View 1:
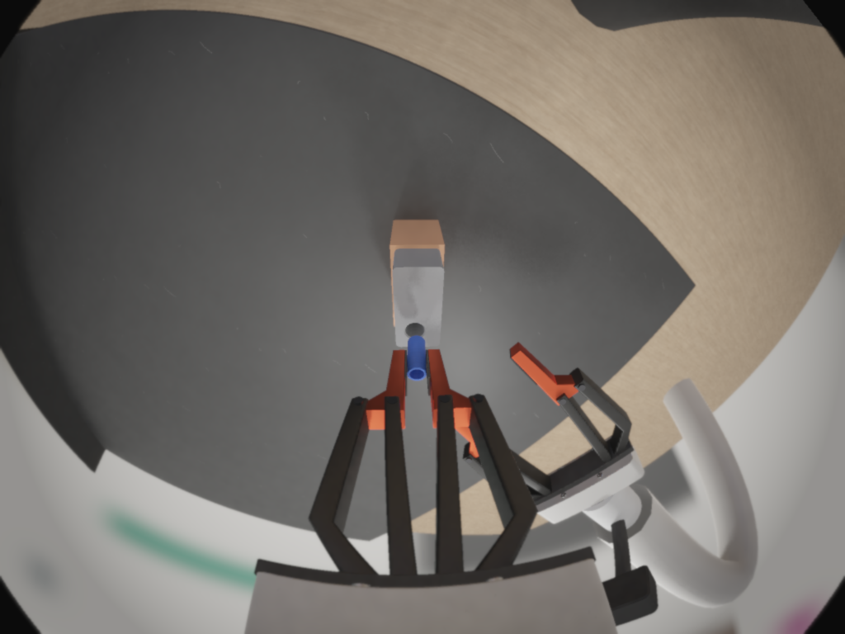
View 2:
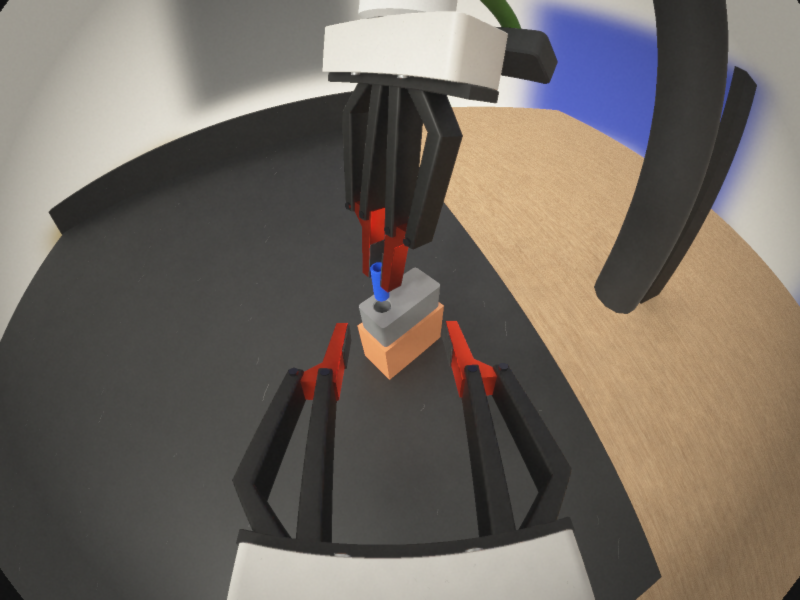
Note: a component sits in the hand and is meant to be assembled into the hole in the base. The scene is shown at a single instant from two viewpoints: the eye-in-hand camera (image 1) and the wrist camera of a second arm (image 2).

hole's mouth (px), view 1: [414, 331]
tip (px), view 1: [416, 342]
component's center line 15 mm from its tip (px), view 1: [416, 359]
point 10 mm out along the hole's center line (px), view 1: [415, 341]
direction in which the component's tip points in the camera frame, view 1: [-0.02, -0.60, 0.80]
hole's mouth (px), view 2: [382, 305]
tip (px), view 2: [382, 295]
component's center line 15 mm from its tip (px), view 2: [380, 280]
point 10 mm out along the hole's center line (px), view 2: [381, 296]
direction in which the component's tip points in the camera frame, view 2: [0.03, 0.69, 0.73]
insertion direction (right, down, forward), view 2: [0.03, 0.67, 0.74]
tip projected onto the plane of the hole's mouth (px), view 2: [383, 305]
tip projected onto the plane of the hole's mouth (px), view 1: [416, 330]

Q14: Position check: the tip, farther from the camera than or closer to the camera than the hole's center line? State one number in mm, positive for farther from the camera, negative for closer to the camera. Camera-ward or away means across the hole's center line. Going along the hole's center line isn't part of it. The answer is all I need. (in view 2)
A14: 0

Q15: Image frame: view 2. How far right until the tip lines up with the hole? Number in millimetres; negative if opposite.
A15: -1
